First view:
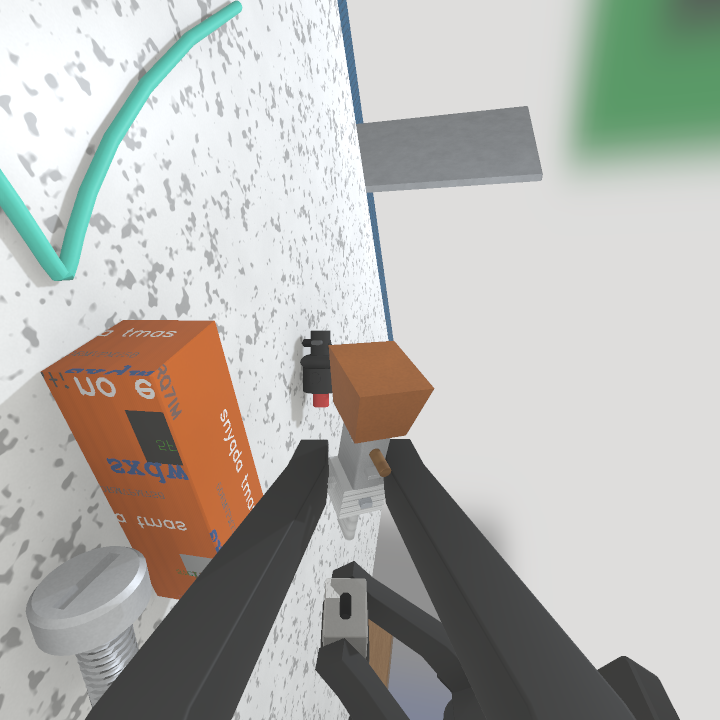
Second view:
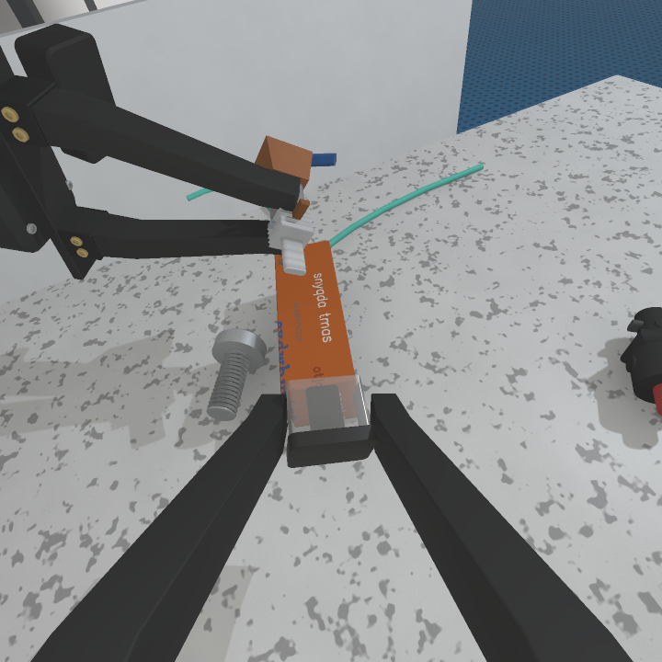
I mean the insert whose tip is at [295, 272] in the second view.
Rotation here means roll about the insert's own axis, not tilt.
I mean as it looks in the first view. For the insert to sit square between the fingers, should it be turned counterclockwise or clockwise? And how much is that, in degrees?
clockwise, 21°
